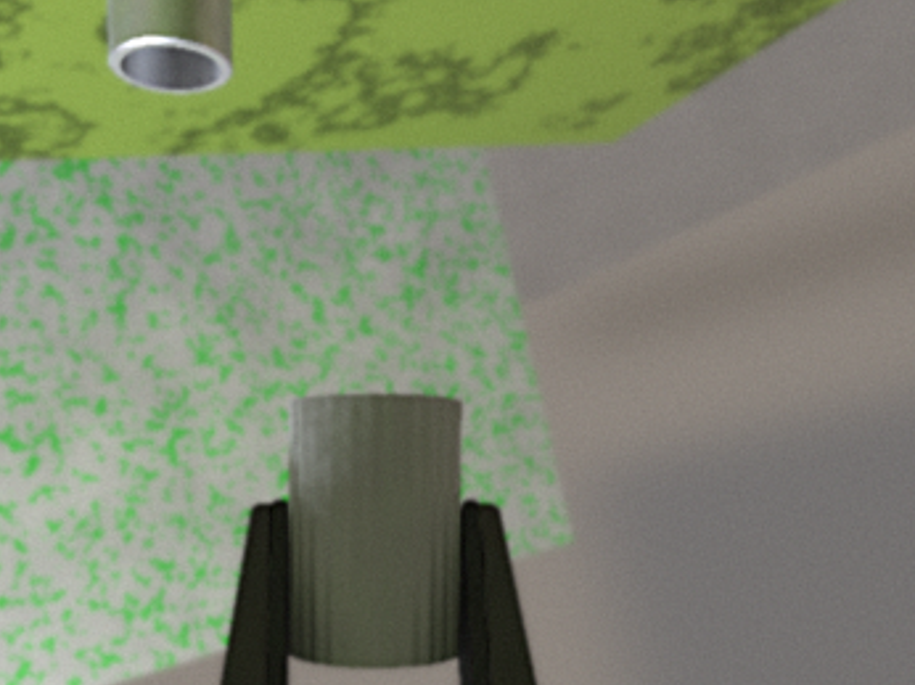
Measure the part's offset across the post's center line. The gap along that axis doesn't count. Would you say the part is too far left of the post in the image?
No
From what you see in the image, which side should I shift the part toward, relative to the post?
The left
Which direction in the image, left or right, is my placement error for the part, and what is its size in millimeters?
Right, 22 mm
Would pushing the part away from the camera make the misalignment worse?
Yes
